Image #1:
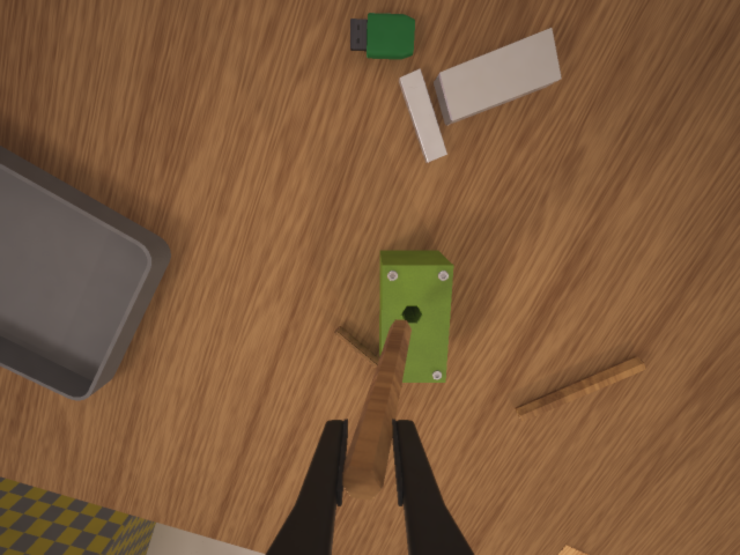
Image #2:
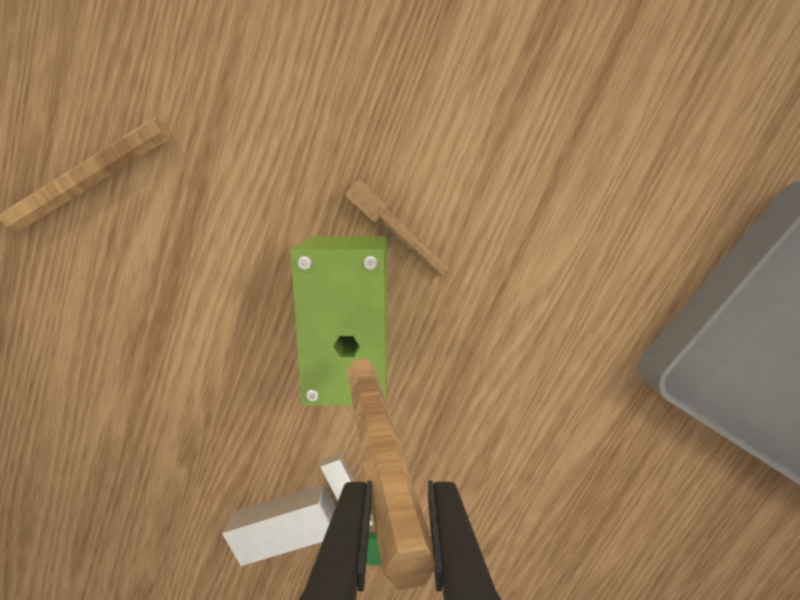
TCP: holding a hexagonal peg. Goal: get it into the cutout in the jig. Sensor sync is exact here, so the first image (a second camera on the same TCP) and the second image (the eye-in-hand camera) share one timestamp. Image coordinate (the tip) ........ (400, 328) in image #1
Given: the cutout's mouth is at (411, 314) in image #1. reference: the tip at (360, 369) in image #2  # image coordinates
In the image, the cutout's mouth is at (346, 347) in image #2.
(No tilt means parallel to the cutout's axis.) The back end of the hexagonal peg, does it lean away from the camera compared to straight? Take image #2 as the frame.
No

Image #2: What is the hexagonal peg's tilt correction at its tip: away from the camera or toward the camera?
The tip needs 3° toward the camera.

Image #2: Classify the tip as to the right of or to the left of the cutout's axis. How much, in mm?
8.0 mm right

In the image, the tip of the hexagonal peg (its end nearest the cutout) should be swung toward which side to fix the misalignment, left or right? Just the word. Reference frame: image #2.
right

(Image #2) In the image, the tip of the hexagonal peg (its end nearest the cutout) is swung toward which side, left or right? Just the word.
left
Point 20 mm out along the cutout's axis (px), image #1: (416, 329)
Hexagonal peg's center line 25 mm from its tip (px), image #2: (368, 400)
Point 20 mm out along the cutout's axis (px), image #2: (340, 366)
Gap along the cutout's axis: 20.6 mm
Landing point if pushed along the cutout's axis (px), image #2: (365, 349)
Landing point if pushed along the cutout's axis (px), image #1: (397, 312)
